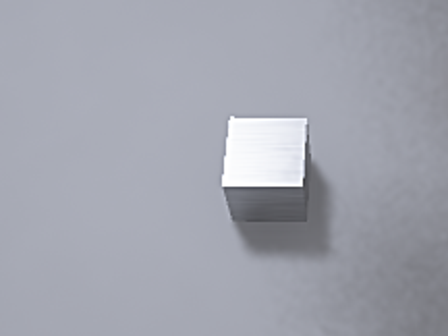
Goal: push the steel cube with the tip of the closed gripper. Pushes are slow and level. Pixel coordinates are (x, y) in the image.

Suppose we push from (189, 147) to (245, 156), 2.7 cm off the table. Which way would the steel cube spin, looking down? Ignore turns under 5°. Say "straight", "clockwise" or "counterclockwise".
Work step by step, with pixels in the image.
In the image, it goes mostly right.
The center of mass is at (269, 170). Projected to the push's height, it's at (266, 157).
The push's line passes through the center of mass.
Pushing right, through the center of mass, slides it with almost no turn.
Answer: straight
